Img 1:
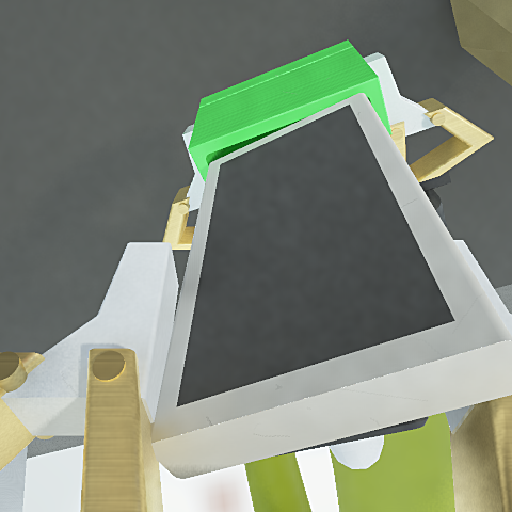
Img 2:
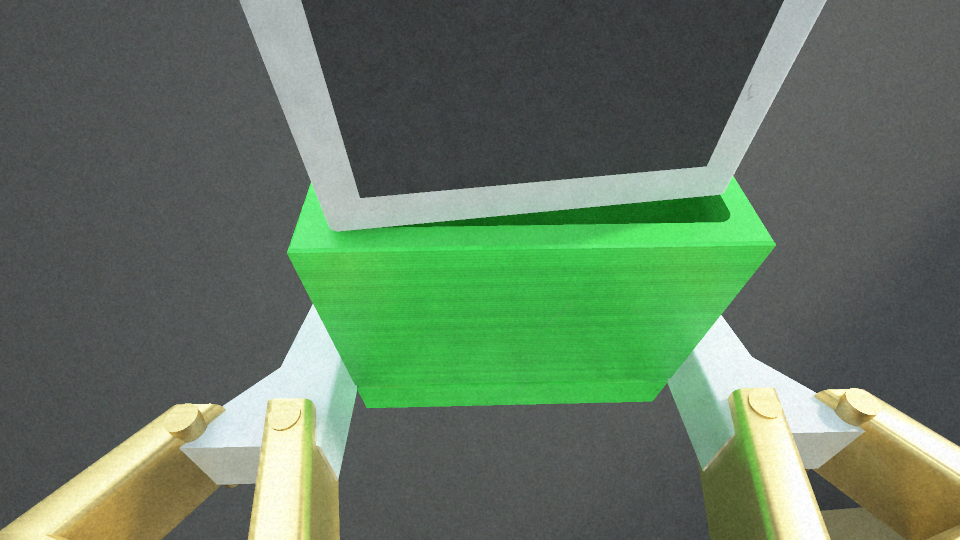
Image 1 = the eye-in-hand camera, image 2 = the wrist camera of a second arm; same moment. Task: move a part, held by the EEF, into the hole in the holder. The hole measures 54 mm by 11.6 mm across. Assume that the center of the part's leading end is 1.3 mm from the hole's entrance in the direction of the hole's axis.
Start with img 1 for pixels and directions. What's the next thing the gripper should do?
Twist the part 5° clockwise, as seen from its tail end. Then slide it straight in.

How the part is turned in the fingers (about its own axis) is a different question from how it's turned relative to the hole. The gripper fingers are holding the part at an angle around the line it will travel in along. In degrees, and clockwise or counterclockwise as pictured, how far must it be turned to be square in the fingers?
26 degrees, clockwise

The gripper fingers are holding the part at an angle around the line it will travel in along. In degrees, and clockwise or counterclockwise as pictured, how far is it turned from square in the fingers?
26 degrees, counterclockwise
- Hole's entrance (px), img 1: x=289, y=142
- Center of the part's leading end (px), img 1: x=288, y=143
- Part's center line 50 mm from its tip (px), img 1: x=299, y=232
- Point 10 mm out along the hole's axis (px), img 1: x=291, y=155
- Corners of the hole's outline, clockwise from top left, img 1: x=203, y=155, x=368, y=94, x=377, y=128, x=218, y=185
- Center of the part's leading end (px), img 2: x=526, y=187
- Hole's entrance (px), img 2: x=527, y=195
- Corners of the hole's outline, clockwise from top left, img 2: x=339, y=171, x=704, y=167, x=735, y=222, x=323, y=228
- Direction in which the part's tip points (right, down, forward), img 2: [0.02, 0.64, 0.77]
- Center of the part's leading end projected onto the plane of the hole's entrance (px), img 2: x=526, y=194
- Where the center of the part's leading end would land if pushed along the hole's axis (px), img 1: x=288, y=141

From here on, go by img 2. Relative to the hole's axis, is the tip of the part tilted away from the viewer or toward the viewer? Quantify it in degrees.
Toward, 1°

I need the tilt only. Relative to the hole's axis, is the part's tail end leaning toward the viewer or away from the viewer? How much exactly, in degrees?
Away, 1°
